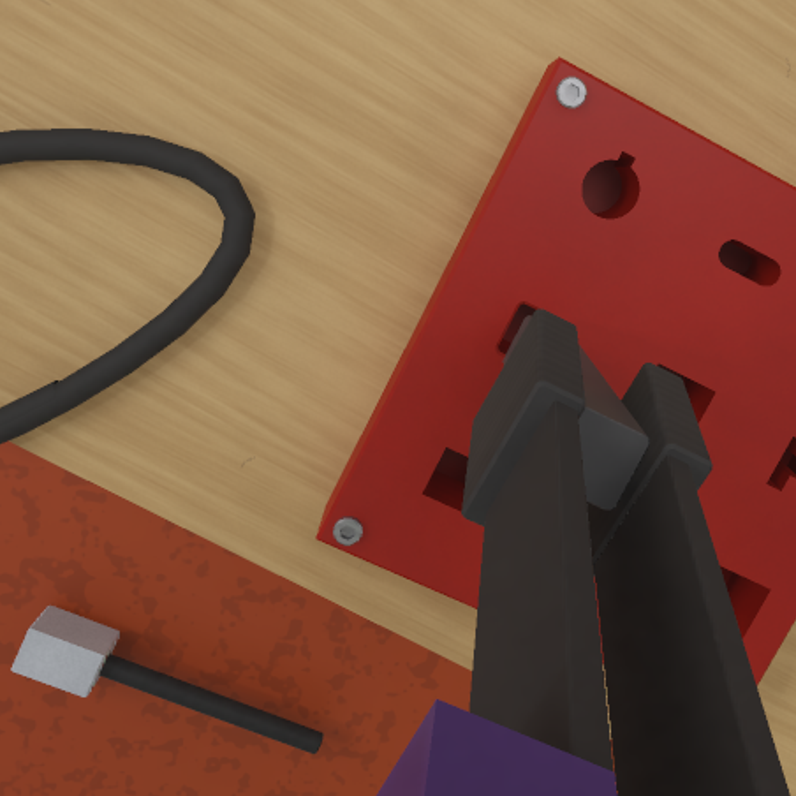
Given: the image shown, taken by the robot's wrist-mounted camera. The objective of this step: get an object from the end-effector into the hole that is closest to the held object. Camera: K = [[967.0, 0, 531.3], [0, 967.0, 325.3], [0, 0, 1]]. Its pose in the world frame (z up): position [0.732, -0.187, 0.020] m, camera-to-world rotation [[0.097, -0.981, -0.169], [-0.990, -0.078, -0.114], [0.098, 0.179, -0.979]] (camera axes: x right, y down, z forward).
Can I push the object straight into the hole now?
Yes. It's lined up and straight, so guide it straight in.

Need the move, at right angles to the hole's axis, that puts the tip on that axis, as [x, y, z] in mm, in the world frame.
[0.0, -0.1, 0.0]

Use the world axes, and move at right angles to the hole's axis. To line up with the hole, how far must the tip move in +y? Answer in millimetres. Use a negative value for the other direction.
-0.1
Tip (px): (539, 350)
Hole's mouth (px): (533, 338)
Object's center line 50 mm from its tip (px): (573, 416)
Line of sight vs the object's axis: 13°
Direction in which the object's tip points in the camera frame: [-0.10, -0.18, 0.98]

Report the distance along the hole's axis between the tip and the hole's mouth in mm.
Hard to tell when looking along the axis: probably 0 to 20 mm. A look from the side would settle it.
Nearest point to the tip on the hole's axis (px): (539, 350)
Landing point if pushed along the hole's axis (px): (532, 338)
